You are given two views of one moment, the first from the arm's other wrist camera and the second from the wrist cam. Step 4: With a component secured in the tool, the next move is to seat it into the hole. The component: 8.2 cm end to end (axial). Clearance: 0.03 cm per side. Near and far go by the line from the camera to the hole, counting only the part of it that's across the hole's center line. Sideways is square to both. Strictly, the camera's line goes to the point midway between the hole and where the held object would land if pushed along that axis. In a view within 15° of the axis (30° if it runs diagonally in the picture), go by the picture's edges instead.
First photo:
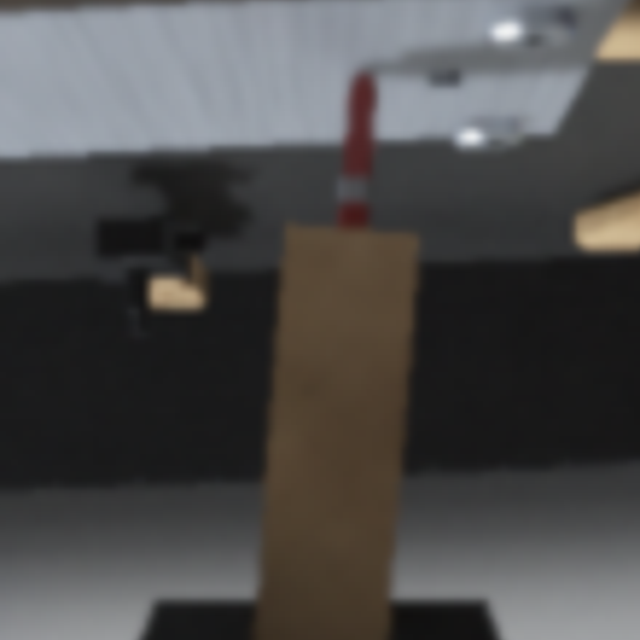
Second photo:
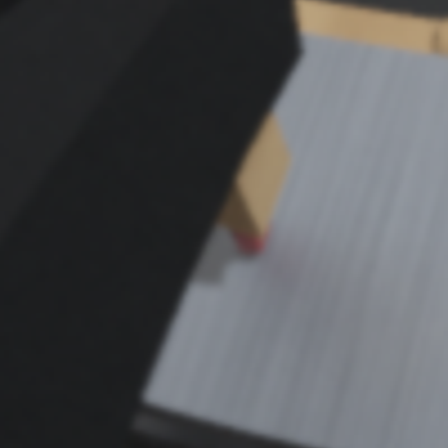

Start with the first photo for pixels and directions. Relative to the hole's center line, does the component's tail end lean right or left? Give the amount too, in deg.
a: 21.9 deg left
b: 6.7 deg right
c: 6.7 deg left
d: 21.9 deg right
c

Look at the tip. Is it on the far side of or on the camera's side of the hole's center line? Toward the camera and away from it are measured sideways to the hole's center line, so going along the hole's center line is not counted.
Camera's side

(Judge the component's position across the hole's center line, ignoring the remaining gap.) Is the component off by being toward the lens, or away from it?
Toward the lens, 4.0 mm.
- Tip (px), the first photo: x=364, y=78
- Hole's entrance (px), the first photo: x=445, y=78
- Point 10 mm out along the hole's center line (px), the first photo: x=453, y=228
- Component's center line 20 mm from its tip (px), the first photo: x=340, y=388
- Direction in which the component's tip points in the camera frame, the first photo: [0.08, -0.99, 0.07]
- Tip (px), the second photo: x=259, y=241
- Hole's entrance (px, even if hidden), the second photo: x=220, y=199
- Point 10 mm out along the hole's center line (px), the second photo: x=184, y=143
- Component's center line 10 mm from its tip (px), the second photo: x=235, y=188
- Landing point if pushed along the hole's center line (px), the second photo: x=261, y=243
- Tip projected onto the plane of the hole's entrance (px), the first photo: x=363, y=70
